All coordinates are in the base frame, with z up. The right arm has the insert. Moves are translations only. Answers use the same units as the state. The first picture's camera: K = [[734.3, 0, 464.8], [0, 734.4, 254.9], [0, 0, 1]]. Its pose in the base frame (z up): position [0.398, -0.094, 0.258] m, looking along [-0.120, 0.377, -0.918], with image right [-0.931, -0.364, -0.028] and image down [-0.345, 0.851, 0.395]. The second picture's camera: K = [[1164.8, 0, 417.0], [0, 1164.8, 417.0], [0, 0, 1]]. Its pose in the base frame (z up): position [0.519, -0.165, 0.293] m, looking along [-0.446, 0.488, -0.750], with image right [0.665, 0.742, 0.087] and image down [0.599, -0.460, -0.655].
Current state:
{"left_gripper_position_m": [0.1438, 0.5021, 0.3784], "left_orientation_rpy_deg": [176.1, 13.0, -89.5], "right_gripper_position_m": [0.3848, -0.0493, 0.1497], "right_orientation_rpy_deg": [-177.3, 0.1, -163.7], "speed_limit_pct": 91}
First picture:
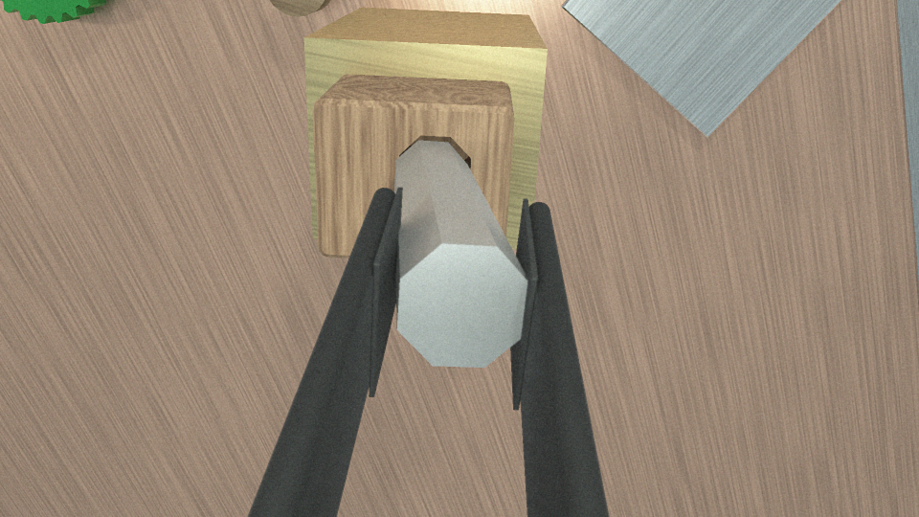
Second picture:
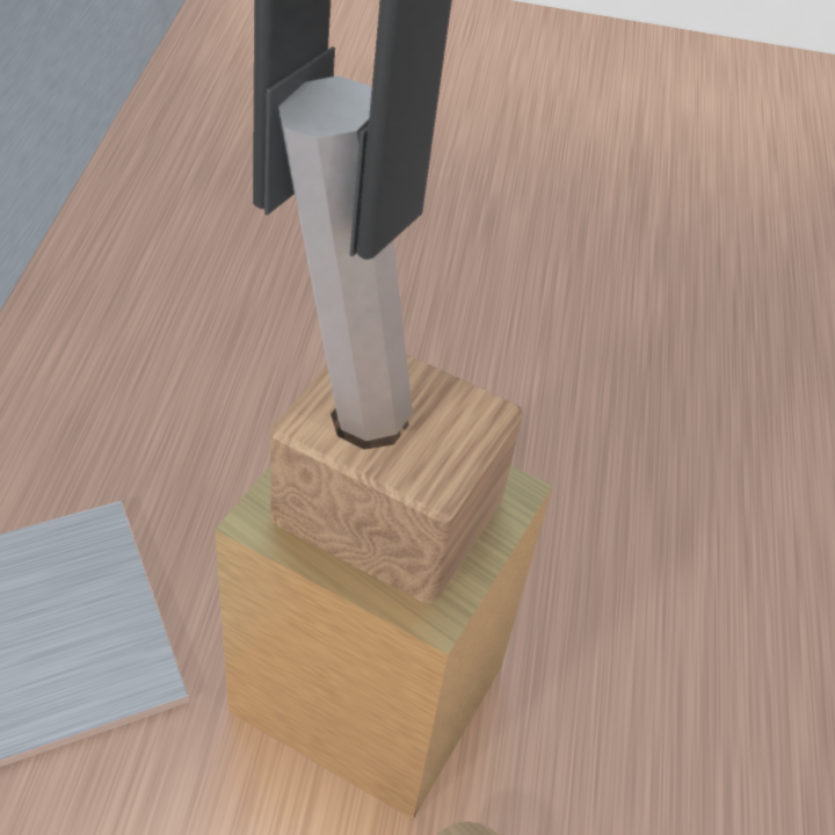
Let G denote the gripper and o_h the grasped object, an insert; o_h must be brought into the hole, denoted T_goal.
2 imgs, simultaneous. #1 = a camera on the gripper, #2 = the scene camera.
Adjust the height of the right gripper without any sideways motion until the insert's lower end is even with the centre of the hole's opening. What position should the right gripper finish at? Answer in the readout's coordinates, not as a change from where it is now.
[0.3848, -0.0493, 0.1463]
